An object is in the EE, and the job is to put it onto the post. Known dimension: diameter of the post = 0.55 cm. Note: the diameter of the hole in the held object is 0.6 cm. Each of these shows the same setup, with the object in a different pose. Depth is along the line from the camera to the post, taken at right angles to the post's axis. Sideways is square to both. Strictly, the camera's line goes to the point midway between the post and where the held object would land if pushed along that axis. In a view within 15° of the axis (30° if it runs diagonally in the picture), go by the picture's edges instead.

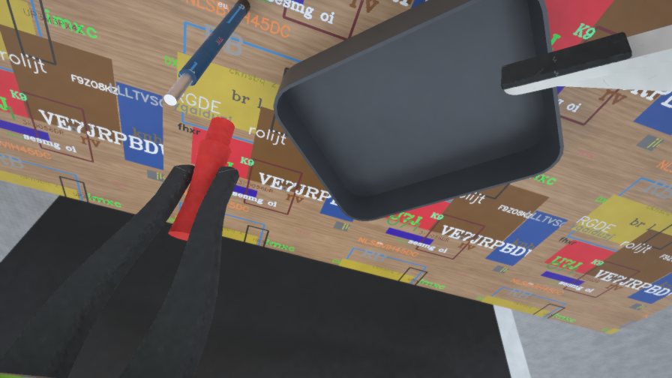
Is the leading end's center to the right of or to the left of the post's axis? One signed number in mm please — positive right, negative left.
23
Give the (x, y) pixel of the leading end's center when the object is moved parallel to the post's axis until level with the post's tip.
(231, 108)
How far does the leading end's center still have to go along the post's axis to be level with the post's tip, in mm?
12 mm

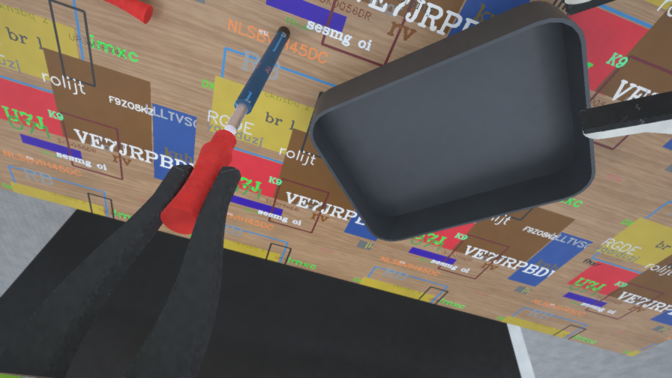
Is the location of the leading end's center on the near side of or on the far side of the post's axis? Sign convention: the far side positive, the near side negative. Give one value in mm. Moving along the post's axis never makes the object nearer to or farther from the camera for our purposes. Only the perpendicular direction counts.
0
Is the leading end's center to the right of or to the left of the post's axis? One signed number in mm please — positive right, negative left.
0
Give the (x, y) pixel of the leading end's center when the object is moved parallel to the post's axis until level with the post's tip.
(230, 129)
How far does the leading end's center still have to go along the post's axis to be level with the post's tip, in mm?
7 mm
